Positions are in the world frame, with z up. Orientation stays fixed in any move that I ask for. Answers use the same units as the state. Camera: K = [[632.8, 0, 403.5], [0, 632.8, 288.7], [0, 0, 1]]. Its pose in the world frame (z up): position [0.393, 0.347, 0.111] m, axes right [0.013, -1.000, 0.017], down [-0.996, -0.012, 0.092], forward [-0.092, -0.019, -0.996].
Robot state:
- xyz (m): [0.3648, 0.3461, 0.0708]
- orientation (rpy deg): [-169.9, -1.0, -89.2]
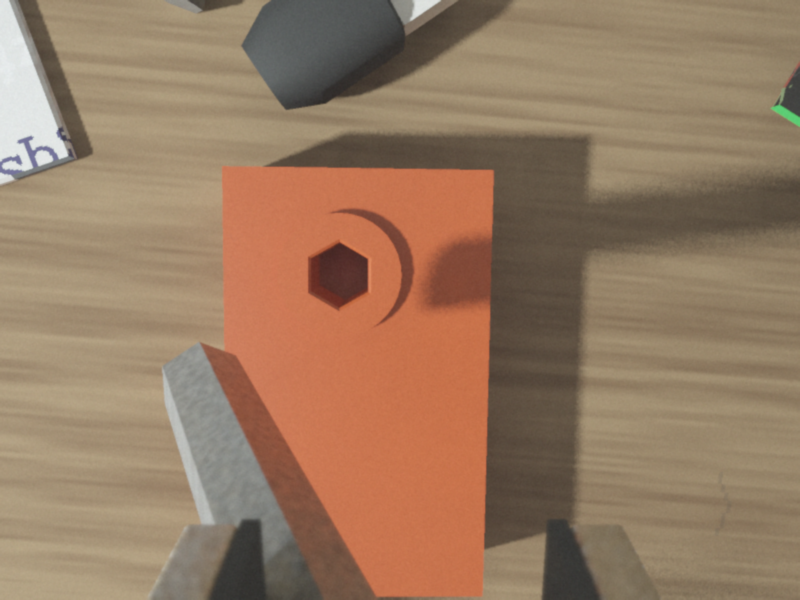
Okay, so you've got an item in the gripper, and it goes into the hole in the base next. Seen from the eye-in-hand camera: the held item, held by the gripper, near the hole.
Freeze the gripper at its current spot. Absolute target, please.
[0.3648, 0.3461, 0.0708]
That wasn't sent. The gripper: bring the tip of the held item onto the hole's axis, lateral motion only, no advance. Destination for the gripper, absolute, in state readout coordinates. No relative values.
[0.3759, 0.3310, 0.0708]
